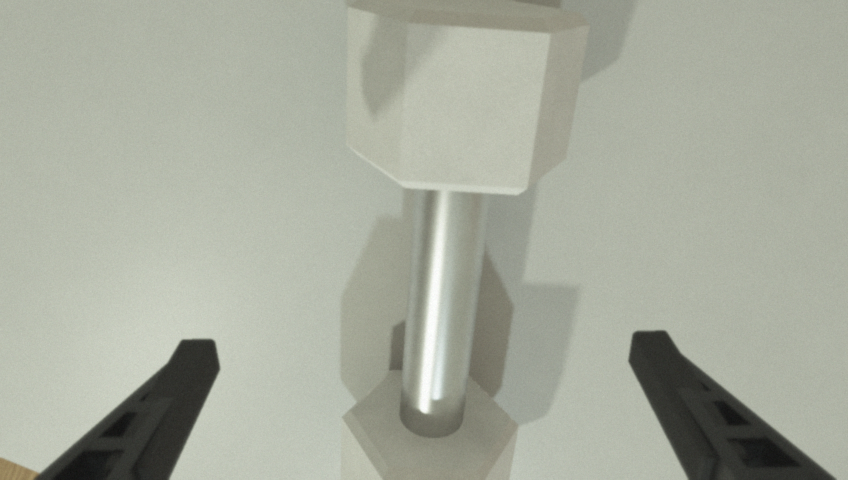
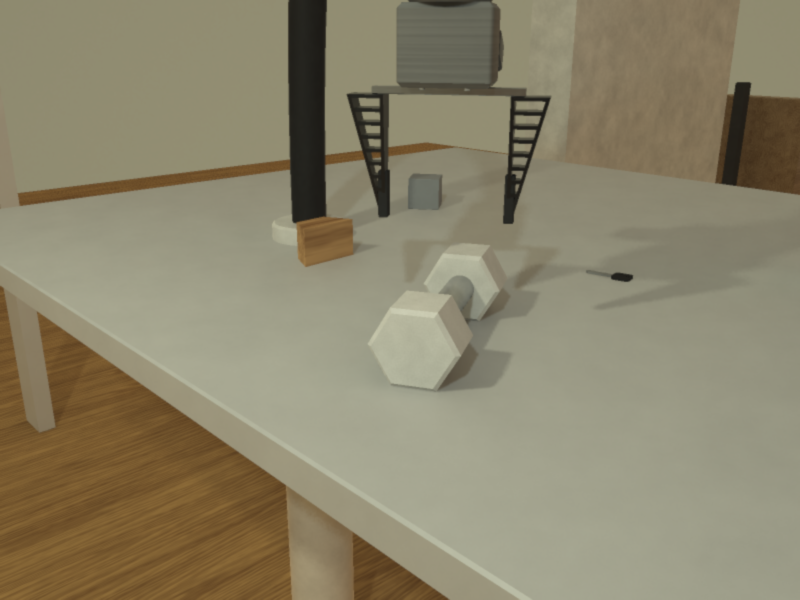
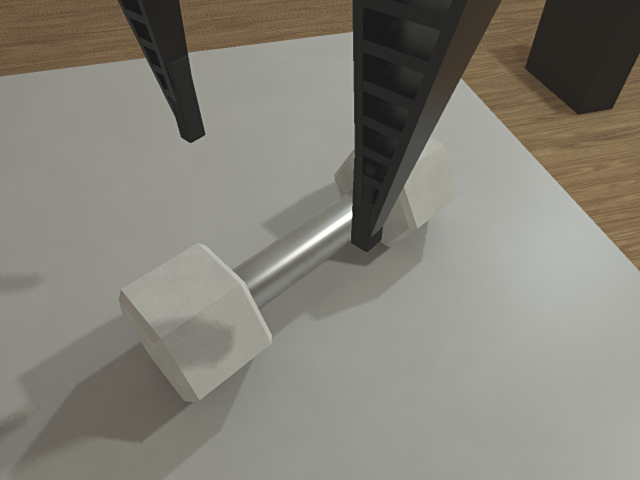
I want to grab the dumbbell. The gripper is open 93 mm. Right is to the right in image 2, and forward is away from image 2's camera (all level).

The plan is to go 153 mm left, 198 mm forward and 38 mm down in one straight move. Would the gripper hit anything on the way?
No
